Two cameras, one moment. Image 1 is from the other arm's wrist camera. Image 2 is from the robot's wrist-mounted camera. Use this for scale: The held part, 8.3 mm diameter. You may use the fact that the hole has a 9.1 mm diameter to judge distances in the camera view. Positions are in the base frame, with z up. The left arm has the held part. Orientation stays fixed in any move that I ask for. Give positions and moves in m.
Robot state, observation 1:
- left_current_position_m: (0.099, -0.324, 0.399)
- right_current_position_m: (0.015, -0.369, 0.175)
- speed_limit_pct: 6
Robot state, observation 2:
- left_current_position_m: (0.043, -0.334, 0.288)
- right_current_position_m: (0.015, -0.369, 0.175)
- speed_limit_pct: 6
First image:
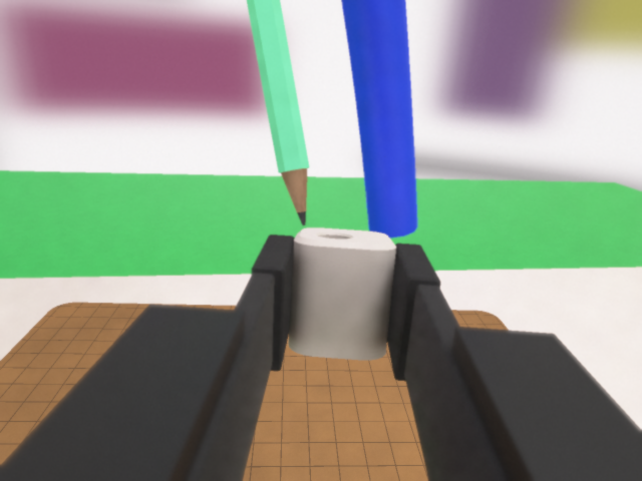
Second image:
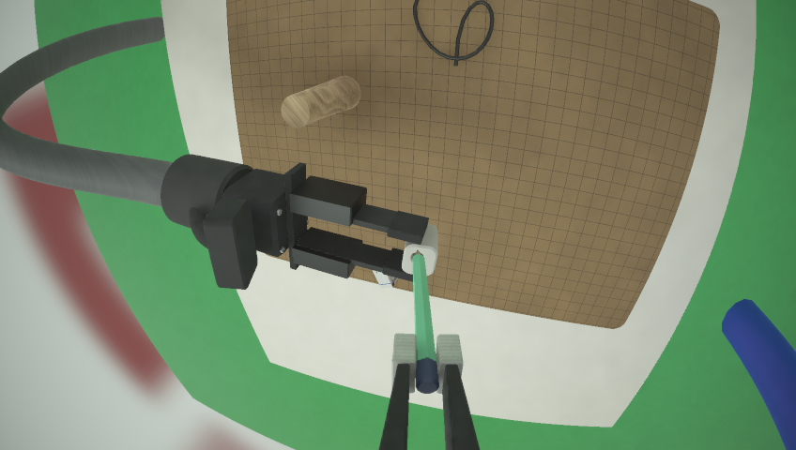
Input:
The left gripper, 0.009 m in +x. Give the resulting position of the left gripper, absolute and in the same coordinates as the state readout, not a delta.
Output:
(0.052, -0.334, 0.288)

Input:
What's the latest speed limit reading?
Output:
6%
